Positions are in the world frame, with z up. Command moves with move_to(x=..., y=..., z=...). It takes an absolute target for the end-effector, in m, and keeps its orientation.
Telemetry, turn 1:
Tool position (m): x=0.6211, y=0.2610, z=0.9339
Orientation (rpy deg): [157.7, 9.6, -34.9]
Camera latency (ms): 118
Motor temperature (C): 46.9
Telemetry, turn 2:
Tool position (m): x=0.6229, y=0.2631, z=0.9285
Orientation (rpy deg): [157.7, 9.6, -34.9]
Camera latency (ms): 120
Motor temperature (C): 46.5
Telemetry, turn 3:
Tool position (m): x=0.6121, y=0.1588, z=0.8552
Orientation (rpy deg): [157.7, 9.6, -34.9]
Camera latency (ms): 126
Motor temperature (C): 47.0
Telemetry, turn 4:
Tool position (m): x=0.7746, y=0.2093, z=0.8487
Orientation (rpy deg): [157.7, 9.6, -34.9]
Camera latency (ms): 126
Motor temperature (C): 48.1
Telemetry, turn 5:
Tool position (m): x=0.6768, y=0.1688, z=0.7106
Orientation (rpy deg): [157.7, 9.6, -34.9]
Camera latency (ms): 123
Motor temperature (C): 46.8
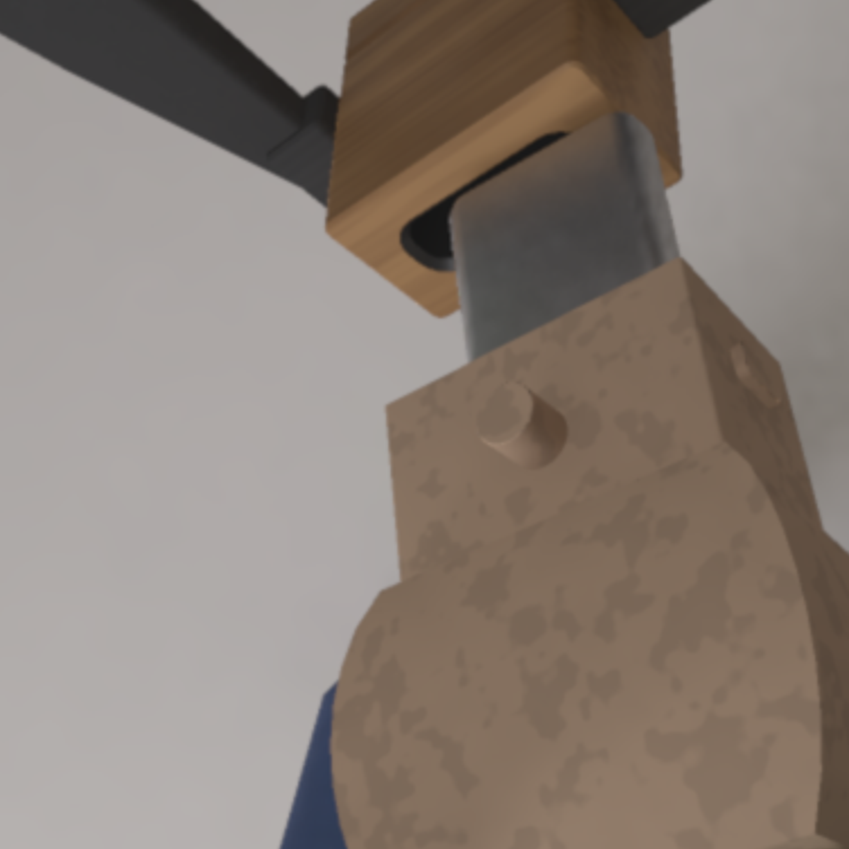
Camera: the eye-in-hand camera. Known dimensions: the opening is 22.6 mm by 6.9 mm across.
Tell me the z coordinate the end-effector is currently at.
0.7106

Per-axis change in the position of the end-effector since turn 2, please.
x=0.0539, y=-0.0943, z=-0.2179
